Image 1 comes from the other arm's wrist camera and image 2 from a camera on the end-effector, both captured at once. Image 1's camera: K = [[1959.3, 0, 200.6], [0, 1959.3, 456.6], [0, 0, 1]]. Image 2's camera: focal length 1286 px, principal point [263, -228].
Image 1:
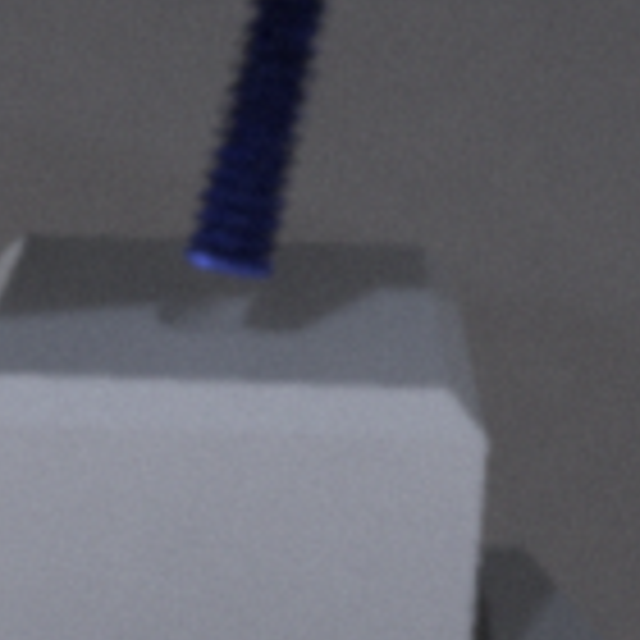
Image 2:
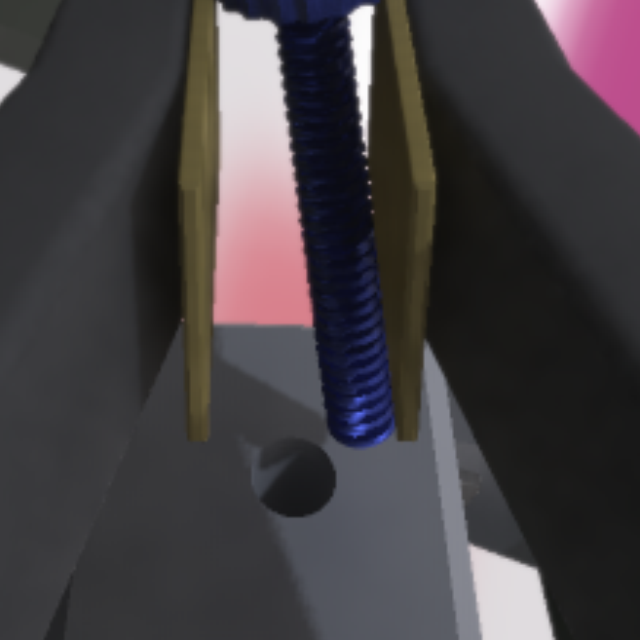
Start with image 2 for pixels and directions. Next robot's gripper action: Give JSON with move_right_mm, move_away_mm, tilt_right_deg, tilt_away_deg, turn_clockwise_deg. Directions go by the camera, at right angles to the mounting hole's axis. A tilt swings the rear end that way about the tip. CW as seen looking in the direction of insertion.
{"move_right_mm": -5.2, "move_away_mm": -1.9, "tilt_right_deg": 11, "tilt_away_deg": -11, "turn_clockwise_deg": 0}
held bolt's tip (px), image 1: [227, 266]
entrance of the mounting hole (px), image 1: [210, 315]
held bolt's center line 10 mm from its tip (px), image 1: [265, 108]
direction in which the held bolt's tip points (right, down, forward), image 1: [-0.23, 0.94, 0.24]
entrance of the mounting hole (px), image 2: [293, 476]
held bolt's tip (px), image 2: [362, 423]
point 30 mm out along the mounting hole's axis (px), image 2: [315, 209]
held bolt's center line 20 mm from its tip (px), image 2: [335, 212]
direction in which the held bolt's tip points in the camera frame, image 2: [0.12, 0.96, 0.25]
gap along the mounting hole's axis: 5.1 mm
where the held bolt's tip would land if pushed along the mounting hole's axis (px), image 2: [357, 464]
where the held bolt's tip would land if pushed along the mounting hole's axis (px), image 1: [225, 344]
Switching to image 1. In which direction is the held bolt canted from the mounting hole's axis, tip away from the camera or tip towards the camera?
towards
